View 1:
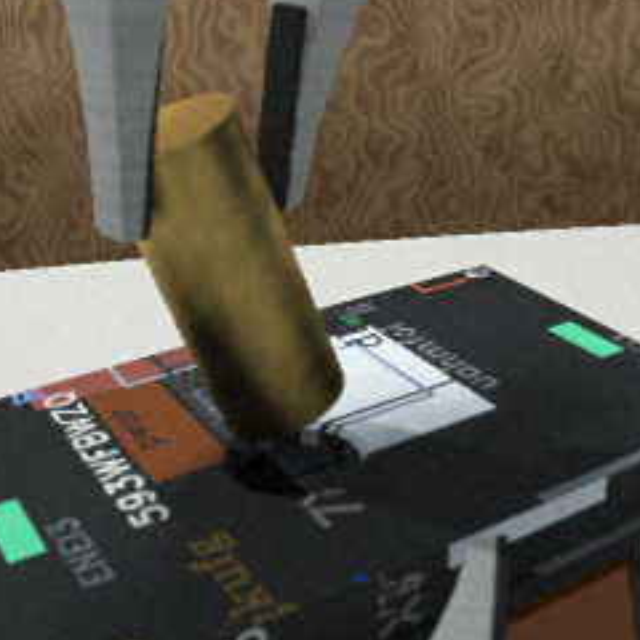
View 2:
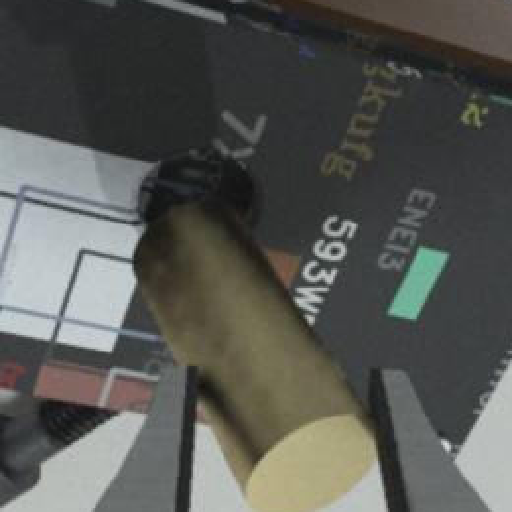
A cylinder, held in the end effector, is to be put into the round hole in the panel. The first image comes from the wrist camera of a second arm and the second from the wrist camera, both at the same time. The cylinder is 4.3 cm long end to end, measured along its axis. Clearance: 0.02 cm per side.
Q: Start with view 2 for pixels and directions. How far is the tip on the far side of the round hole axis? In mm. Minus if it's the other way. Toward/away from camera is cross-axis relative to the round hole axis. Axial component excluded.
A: 3.0
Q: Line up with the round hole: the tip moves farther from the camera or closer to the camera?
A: closer
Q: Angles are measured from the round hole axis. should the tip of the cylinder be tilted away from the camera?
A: yes
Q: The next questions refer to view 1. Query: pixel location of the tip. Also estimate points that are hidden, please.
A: [284, 397]
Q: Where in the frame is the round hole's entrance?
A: [295, 456]
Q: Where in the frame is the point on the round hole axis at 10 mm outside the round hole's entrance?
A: [290, 394]
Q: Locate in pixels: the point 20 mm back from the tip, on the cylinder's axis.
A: [232, 282]
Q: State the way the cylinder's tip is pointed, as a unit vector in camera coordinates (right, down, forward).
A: [0.24, 0.79, 0.56]
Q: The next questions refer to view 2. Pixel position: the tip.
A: [189, 249]
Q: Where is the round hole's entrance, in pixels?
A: [197, 205]
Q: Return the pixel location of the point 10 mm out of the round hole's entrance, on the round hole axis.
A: [202, 239]
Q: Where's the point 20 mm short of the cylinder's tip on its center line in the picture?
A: [240, 338]
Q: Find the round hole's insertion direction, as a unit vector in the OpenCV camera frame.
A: [-0.12, -0.49, 0.86]
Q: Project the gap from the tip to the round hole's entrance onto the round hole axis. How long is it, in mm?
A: 7.7 mm
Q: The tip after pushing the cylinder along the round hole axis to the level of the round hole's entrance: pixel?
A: [185, 223]
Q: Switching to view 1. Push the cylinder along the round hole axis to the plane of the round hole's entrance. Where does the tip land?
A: [287, 443]
